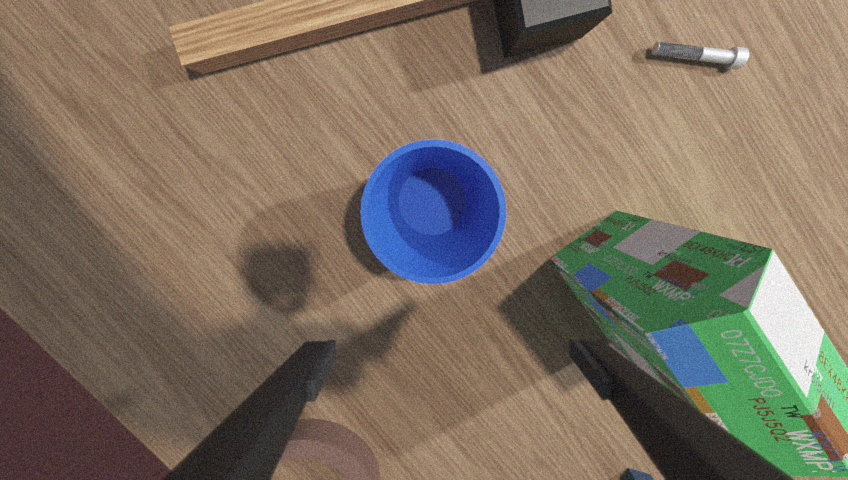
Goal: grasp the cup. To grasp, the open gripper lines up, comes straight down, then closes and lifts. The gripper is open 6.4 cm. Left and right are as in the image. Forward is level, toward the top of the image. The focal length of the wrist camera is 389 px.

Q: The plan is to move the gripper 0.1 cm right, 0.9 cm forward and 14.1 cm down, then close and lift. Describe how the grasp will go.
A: A finger hits the cup on the way in.

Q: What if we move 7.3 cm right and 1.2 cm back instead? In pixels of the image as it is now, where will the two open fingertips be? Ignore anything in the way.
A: (598, 388) and (829, 387)

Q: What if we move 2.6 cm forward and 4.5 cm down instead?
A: (361, 228) and (531, 227)

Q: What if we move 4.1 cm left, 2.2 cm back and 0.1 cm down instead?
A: (201, 414) and (420, 413)

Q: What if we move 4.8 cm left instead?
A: (166, 346) and (396, 345)
